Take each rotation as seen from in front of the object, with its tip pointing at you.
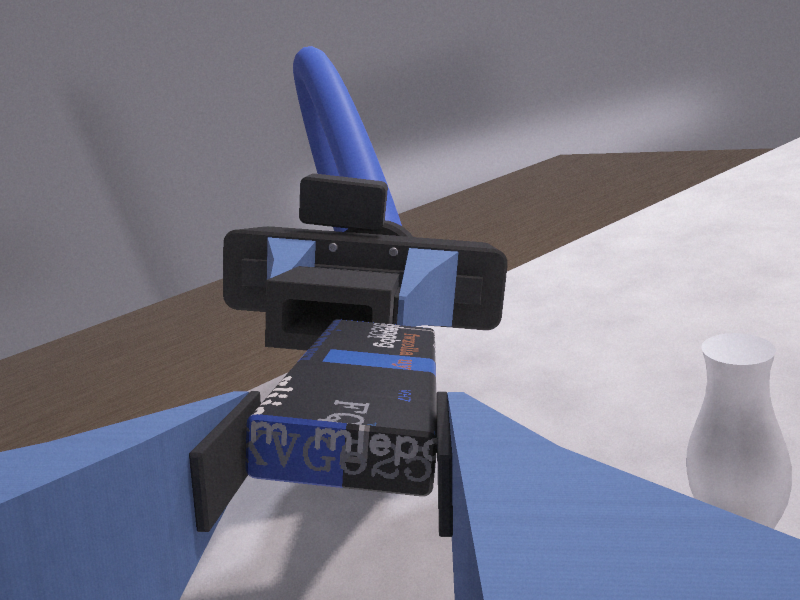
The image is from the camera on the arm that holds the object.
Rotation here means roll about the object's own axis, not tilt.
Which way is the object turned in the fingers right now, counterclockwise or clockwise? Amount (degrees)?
6° counterclockwise
